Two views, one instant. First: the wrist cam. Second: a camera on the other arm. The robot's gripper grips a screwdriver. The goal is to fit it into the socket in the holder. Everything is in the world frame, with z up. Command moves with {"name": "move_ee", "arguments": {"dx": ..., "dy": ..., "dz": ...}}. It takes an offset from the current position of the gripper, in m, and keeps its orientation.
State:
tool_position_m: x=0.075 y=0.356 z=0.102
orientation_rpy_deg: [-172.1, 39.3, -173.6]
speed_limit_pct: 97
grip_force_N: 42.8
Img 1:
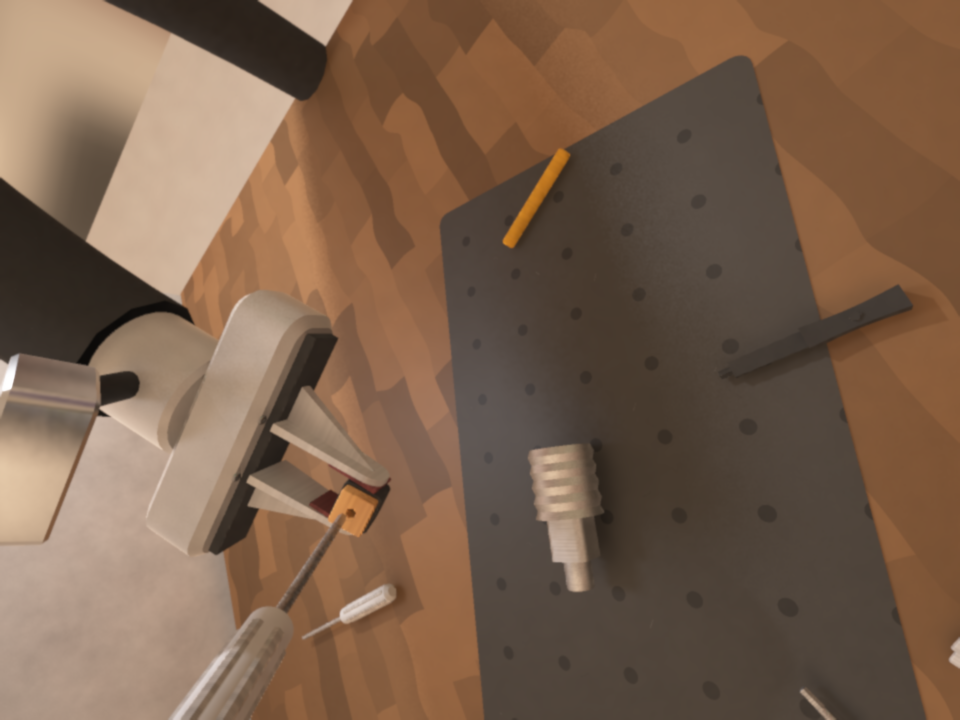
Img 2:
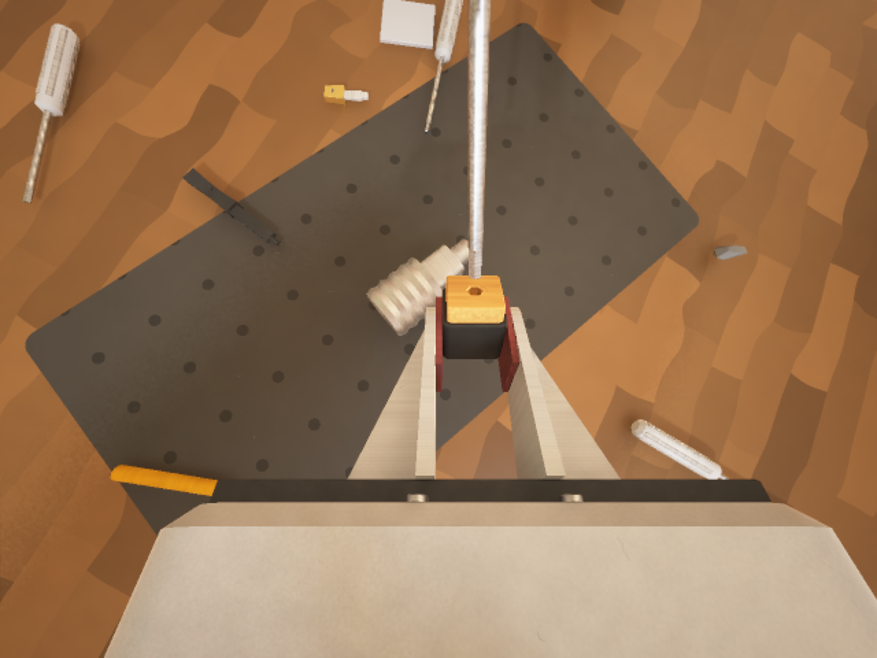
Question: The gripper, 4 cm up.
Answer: {"name": "move_ee", "arguments": {"dx": 0.000, "dy": 0.000, "dz": 0.040}}

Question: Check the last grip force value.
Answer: 42.8 N
